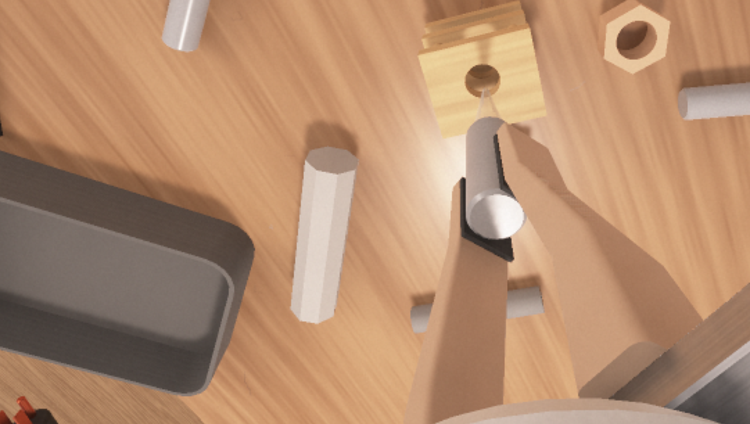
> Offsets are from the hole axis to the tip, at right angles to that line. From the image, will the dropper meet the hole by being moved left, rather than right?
Yes

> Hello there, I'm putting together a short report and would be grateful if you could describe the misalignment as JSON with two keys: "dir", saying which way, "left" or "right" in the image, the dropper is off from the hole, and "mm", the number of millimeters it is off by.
{"dir": "right", "mm": 1}

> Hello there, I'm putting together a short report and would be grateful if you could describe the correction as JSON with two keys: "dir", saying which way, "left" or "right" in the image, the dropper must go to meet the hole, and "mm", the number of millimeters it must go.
{"dir": "left", "mm": 1}
